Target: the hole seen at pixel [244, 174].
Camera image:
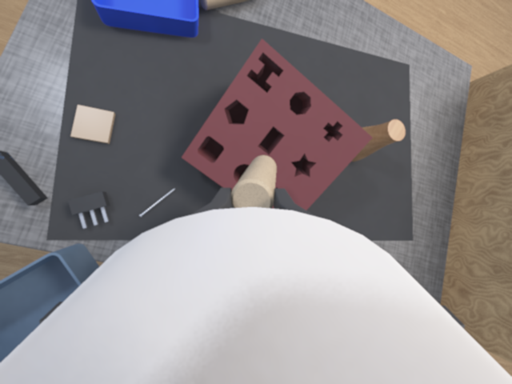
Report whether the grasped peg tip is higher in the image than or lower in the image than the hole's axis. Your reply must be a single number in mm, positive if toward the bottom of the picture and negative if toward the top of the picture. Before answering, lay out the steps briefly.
Tip at (263, 167), hole at (244, 174)
Gap along the axis ≈ 42.5 mm
Pushed straight in, it lands at (262, 160)
Its miss has a component of 14.2 px toward the top of the picture
Scale that way ≈ 0.79 px/mm
Offset = 14.2 / 0.79 = 18.0 mm
Answer: -18.0

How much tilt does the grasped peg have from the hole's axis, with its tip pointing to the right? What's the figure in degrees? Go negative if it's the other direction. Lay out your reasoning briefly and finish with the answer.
Tip at (263, 167)
50 mm back along its center line: (259, 180)
If it were straight, that would be at (266, 180)
The difference has a component of 7.1 px to the left
At about 1.21 px/mm, that's 7.1 / 1.21 = 5.9 mm
Its rear end leans asin(5.9 / 50) = 7° that way, so its tip points to the right
Answer: 7

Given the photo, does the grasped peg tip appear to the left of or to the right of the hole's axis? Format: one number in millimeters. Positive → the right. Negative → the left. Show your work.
Tip at (263, 167), hole at (244, 174)
Gap along the axis ≈ 42.5 mm
Pushed straight in, it lands at (262, 160)
Its miss has a component of 17.5 px to the right
Scale that way ≈ 0.8 px/mm
Offset = 17.5 / 0.8 = 21.9 mm
Answer: 21.9

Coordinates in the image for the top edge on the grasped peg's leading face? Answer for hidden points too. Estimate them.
(263, 156)

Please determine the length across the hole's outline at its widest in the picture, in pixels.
22 px

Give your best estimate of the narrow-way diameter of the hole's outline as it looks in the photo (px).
21 px

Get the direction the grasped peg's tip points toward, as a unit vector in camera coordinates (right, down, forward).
[0.12, -0.28, 0.95]

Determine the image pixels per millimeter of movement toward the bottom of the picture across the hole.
0.8

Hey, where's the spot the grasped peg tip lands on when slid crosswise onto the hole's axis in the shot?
(242, 184)
